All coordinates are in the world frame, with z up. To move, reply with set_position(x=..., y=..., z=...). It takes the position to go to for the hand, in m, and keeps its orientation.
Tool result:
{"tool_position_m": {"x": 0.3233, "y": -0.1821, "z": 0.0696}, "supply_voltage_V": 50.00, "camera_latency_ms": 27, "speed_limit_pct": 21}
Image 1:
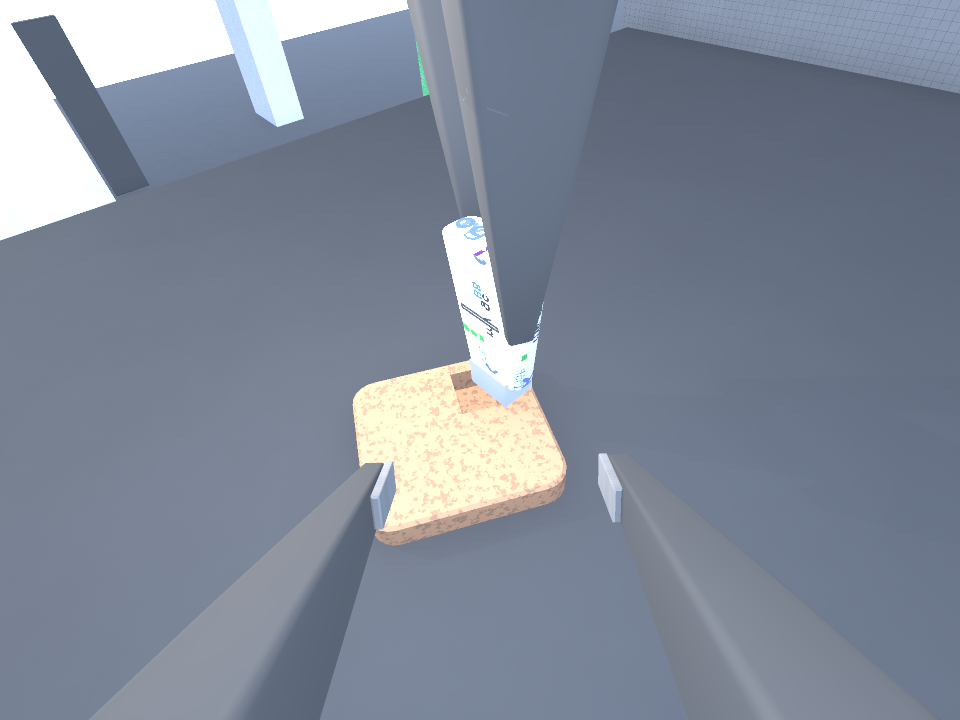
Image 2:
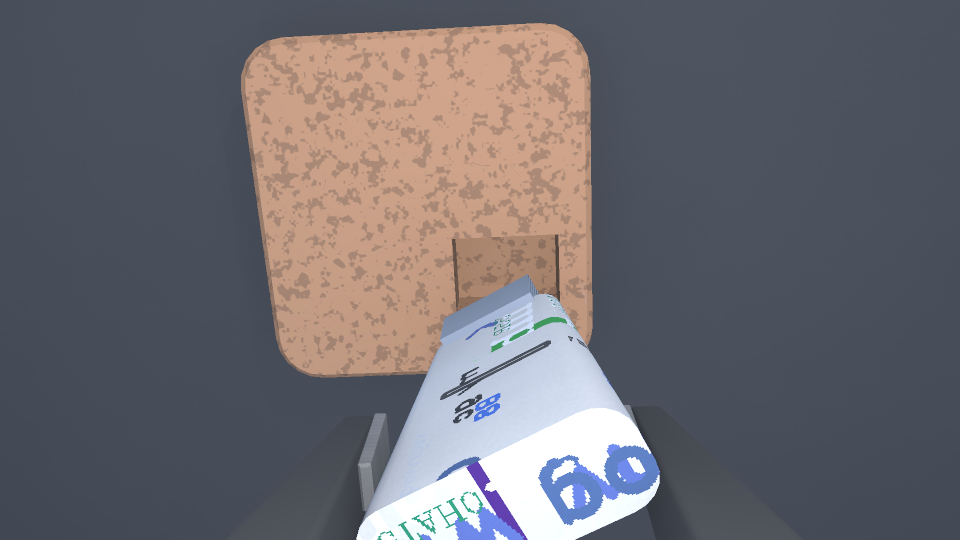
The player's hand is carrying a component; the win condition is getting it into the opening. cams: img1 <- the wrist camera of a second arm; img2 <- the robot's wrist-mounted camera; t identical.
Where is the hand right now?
{"x": 0.3233, "y": -0.1821, "z": 0.0696}
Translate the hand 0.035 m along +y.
set_position(x=0.3233, y=-0.1471, z=0.0696)
